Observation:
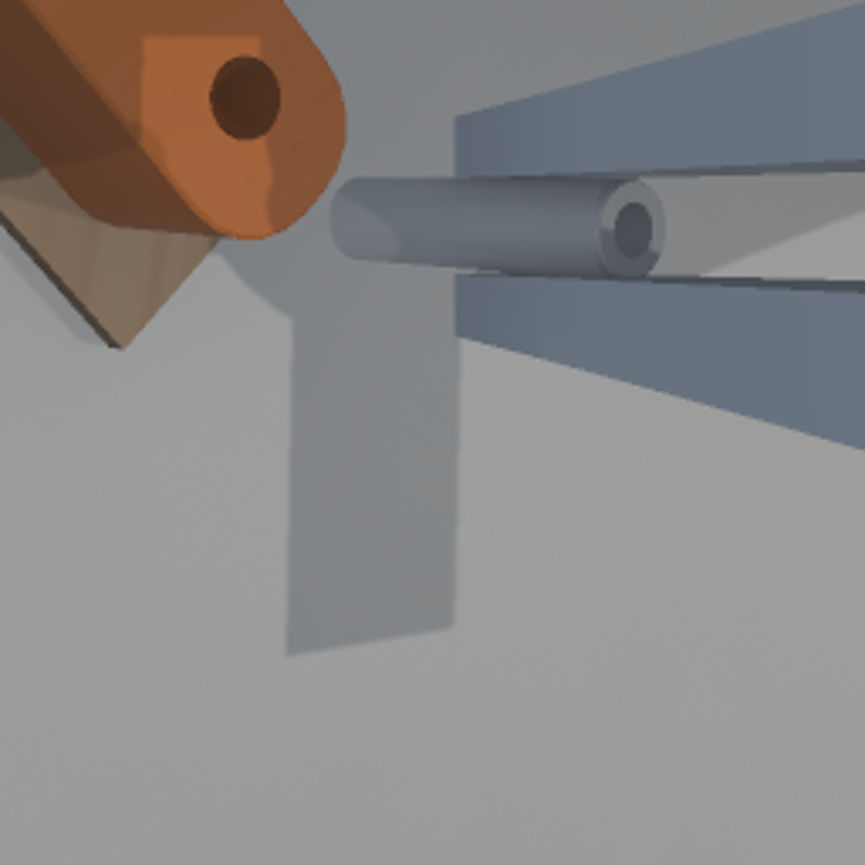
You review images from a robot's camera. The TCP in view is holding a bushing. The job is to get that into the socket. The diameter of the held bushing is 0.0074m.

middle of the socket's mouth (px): (245, 98)
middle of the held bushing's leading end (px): (362, 218)
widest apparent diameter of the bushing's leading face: 84 px
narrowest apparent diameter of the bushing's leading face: 65 px
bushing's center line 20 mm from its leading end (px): (522, 225)
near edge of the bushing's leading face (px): (328, 218)
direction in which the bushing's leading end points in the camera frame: [-0.56, -0.03, 0.83]
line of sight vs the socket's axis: 34°
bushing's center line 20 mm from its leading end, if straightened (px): (518, 229)
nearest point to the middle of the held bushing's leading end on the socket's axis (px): (332, 95)
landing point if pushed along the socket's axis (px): (274, 212)
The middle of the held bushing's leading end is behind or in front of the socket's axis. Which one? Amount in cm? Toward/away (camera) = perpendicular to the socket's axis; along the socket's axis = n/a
0.4 cm behind
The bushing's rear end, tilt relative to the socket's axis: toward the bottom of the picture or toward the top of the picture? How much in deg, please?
1° up
